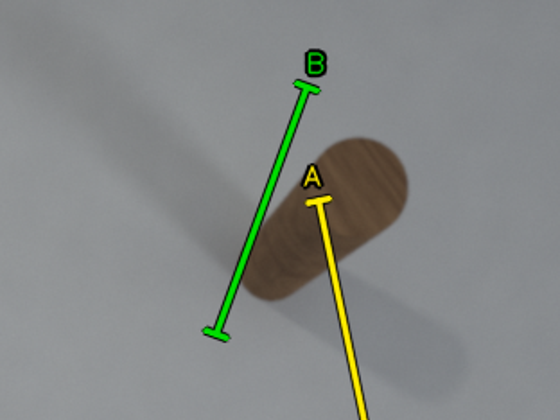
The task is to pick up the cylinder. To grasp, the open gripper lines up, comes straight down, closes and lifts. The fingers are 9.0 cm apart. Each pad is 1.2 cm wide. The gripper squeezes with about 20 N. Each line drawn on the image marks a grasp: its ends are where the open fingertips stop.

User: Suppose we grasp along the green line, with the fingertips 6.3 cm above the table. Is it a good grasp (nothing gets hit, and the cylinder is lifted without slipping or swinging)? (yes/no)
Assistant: no
